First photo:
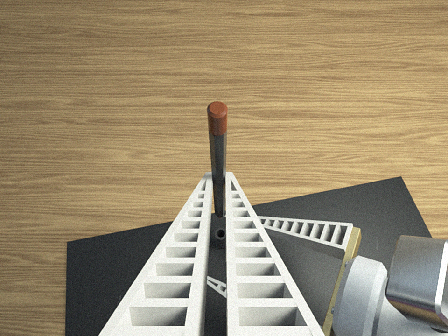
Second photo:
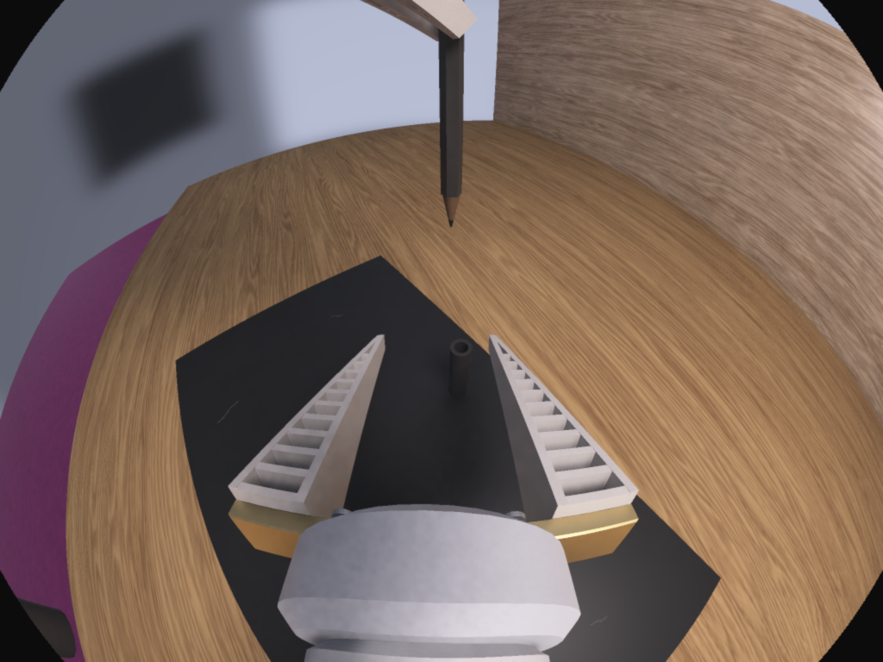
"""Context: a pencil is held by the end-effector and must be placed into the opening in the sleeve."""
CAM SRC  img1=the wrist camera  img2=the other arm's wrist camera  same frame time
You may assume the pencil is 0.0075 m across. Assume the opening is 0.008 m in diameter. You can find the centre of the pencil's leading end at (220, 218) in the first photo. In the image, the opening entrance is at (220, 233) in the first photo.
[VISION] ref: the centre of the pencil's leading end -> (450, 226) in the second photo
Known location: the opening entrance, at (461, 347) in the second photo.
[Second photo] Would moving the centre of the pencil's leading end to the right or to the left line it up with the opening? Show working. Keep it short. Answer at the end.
Leading end at (450, 226), opening at (461, 347)
Gap along the axis ≈ 77.0 mm
Pushed straight in, it lands at (447, 352)
Its miss has a component of 13.1 px to the left
Scale that way ≈ 1.8 px/mm
Offset = 13.1 / 1.8 = 7.3 mm
So: right
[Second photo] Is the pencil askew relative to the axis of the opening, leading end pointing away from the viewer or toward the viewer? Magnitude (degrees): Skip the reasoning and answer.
away, 1°
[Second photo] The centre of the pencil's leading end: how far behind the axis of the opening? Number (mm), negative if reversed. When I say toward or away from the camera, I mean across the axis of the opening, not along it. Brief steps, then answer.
The second photo: leading end at (450, 226), opening at (461, 347)
The first photo: leading end at (220, 218), opening at (220, 233)
Let g be the gap along the axis, d the offset away from the second photo's camera, and s the offset to the right in the second photo
s ≈ -7.3 mm
In the second photo it looks 45.1 mm out along the axis: 0.63 g + 0.78 d + 0.03 s = 45.1
In the first photo it looks -0.3 mm across the axis (right is positive): -0.85 d + 0.53 s = -0.3
Solving: g = 77.1 mm, d = -4.2 mm
So: -4.2
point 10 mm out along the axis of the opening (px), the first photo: (220, 230)
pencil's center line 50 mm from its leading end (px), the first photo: (219, 195)
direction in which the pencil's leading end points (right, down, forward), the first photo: [0.00, 0.43, 0.90]
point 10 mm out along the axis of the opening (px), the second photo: (462, 335)
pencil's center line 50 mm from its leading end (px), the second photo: (451, 94)
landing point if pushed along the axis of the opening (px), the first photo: (220, 241)
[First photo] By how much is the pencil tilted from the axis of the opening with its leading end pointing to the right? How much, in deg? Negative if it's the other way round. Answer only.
0
